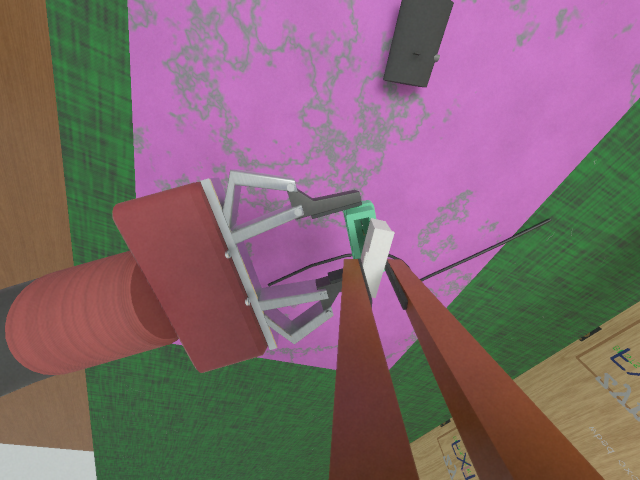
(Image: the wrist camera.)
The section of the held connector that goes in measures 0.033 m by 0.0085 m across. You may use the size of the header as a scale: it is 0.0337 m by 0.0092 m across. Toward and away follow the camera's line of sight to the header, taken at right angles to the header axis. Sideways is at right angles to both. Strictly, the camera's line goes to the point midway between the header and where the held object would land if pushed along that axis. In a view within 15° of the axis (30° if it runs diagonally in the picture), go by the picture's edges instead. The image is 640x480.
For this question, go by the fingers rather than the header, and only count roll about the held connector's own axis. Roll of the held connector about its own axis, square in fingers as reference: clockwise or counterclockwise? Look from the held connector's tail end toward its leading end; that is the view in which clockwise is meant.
Clockwise
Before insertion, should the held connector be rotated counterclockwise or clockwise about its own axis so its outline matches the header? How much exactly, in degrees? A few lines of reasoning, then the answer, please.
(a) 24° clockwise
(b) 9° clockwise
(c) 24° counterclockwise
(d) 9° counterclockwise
Across its leading end, its midline runs from [363, 244] to [378, 247]
Matched to the header, that would run from [363, 247] to [378, 244]
So it's rolled about 24° clockwise
Answer: c
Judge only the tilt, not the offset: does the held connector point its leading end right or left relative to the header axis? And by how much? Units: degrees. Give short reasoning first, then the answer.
Leading end at [370, 246]
20 mm back along its center line: [373, 258]
If it were straight, that would be at [376, 260]
The difference has a component of 1.7 px left
At about 1.99 px/mm, that's 1.7 / 1.99 = 0.9 mm
Its tail end leans asin(0.9 / 20) = 3° that way, so its leading end points right
Answer: Right, 3°
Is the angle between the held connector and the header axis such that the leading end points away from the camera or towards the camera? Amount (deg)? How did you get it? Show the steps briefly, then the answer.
Leading end at [370, 246]
20 mm back along its center line: [373, 258]
If it were straight, that would be at [376, 260]
The difference has a component of 3.2 px towards the camera
At about 1.77 px/mm, that's 3.2 / 1.77 = 1.8 mm
Its tail end leans asin(1.8 / 20) = 5° that way, so its leading end points away from the camera
Answer: Away, 5°
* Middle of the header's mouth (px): [366, 244]
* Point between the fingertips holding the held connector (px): [371, 261]
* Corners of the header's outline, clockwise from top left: [353, 220], [369, 217], [378, 267], [363, 269]
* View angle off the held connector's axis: 18°
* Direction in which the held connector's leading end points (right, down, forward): [0.15, -0.24, 0.96]
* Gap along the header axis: 3.5 mm
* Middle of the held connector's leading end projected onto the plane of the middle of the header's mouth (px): [370, 243]
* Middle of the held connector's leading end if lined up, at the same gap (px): [366, 246]
